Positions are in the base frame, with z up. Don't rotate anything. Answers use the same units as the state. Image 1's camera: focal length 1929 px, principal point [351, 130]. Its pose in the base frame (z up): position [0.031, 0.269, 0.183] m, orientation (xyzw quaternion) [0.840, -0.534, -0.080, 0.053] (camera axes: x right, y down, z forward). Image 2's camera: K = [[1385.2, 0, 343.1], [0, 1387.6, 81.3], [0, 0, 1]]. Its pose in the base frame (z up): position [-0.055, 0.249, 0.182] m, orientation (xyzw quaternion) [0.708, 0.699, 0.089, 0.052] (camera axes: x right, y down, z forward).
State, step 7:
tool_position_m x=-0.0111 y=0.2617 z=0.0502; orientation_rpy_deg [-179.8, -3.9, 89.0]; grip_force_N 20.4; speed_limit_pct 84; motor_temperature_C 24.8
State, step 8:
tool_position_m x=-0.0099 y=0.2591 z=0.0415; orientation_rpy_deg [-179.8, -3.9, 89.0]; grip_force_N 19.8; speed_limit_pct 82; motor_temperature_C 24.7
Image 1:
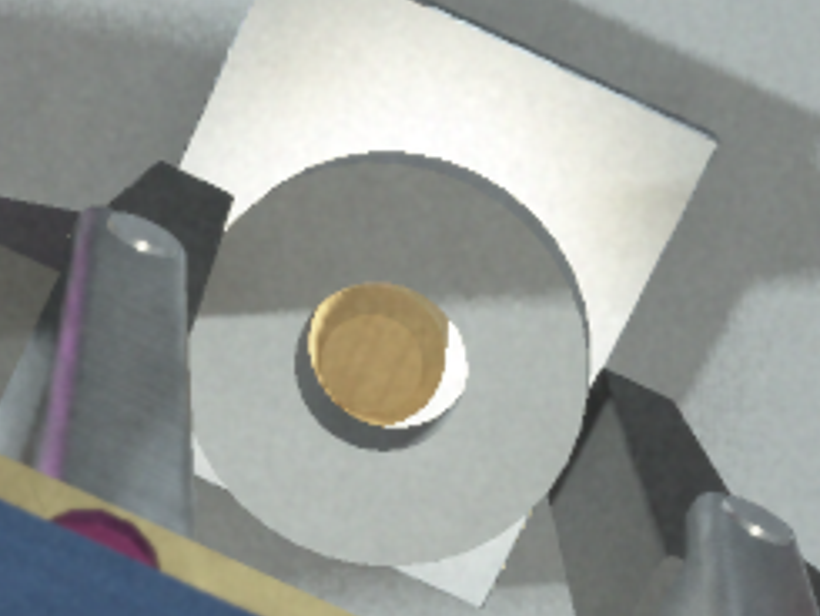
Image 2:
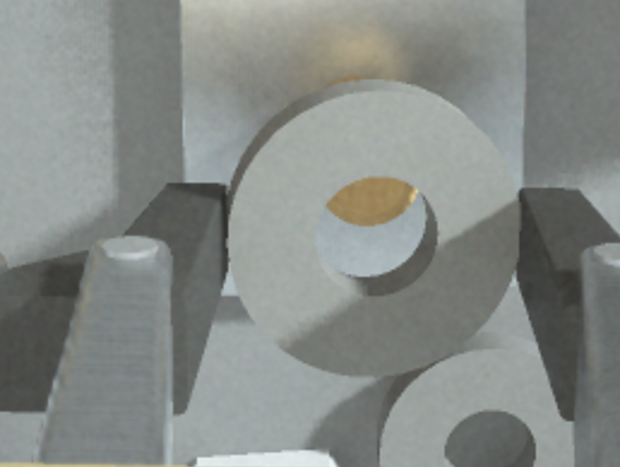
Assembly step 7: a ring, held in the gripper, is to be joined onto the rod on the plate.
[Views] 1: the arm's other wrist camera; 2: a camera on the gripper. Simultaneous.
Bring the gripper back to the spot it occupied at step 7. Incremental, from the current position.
x=-0.0012 y=0.0026 z=0.0087

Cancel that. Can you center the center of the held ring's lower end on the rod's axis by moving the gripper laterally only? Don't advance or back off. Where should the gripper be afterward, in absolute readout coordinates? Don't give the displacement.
x=-0.0131 y=0.2596 z=0.0415

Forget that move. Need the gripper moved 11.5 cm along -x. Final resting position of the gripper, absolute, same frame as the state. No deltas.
x=-0.1249 y=0.2591 z=0.0415
